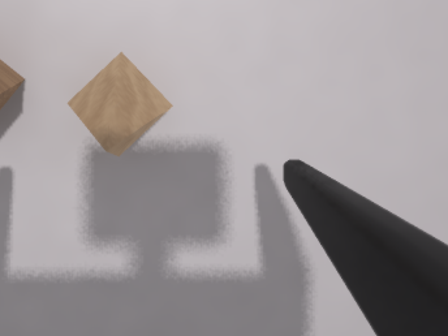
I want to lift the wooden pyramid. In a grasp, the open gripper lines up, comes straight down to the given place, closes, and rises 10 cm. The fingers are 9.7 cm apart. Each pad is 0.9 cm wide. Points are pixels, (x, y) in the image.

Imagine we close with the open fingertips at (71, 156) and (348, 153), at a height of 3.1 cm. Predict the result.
A finger catches its edge, and pushes it aside.
